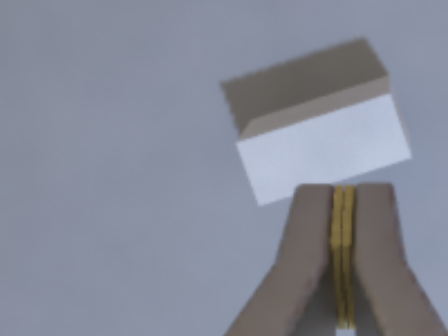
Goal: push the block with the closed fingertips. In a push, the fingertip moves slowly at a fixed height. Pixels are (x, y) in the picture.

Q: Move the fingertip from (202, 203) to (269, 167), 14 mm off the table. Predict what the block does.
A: It slides along with almost no turn.
